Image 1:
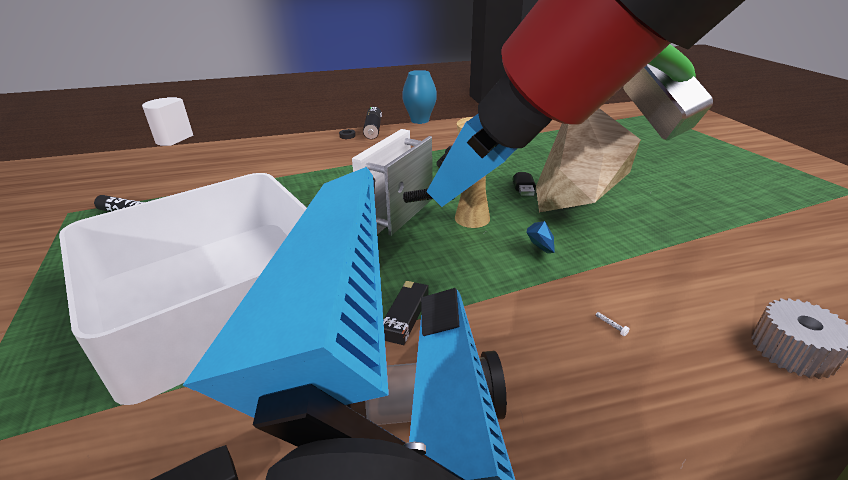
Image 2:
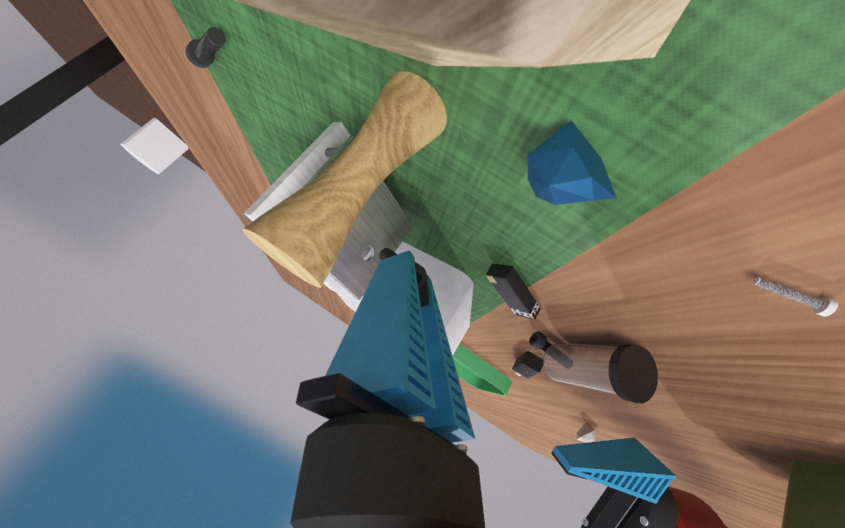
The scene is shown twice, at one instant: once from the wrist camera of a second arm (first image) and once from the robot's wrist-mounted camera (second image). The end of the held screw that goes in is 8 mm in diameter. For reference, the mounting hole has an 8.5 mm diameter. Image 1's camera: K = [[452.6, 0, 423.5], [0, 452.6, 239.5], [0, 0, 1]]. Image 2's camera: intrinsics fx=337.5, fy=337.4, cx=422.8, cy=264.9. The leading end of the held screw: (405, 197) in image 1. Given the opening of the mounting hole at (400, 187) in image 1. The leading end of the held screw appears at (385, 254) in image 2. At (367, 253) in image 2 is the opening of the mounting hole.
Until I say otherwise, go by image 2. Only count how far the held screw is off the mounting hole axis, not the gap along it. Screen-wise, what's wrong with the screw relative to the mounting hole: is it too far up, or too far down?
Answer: It's too far up on the screen.
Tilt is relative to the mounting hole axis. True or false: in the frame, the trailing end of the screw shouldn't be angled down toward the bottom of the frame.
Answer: True
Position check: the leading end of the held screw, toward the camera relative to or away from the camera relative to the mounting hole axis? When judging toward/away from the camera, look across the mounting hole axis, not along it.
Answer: away
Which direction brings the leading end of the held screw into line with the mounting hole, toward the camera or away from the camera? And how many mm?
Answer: toward, 6.3 mm
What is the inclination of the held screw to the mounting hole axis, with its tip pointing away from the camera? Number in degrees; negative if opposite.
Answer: 17.6
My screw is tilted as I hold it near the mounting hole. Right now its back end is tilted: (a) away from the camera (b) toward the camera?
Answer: b
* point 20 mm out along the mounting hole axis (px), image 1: (425, 193)
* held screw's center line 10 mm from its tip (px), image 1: (418, 195)
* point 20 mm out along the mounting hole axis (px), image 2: (393, 260)
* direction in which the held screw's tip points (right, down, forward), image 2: [-0.45, -0.31, 0.83]
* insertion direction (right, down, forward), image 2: [-0.73, -0.22, 0.65]
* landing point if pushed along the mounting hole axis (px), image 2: (377, 252)
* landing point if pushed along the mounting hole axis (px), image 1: (397, 195)
